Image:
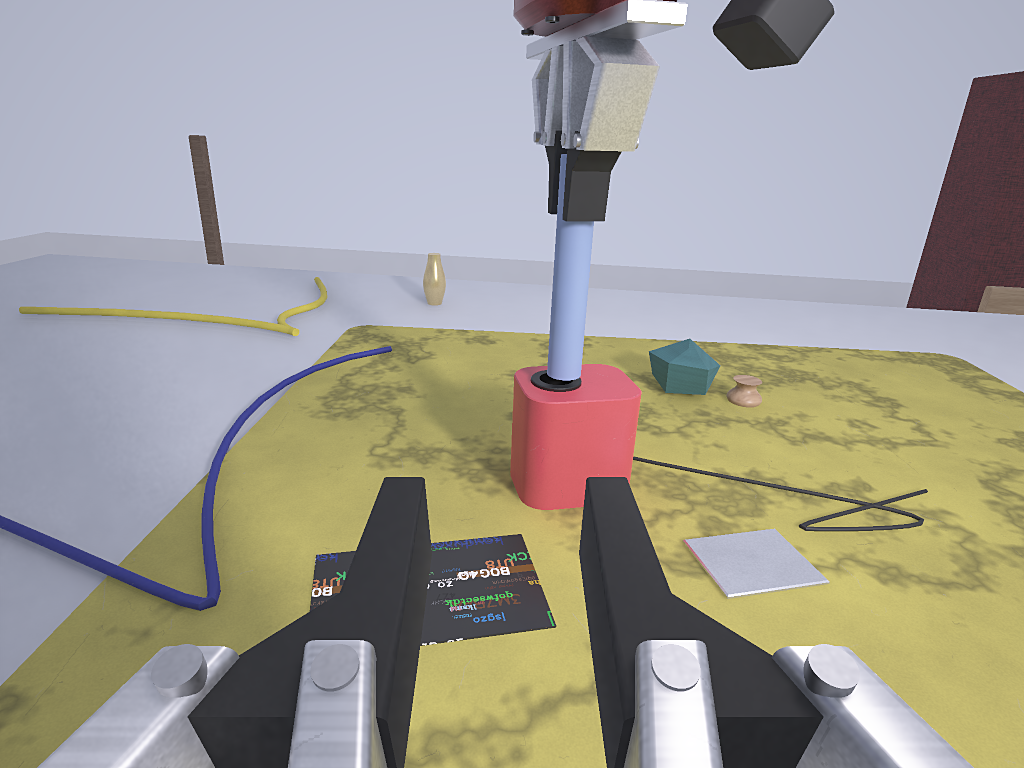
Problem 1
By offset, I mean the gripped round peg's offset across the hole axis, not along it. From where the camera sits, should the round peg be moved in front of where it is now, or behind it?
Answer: behind

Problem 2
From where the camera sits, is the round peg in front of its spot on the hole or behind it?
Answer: in front

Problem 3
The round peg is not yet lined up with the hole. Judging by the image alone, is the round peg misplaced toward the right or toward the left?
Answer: Toward the right

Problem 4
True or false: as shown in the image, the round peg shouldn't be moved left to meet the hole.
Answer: False

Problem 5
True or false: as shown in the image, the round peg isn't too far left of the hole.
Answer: True
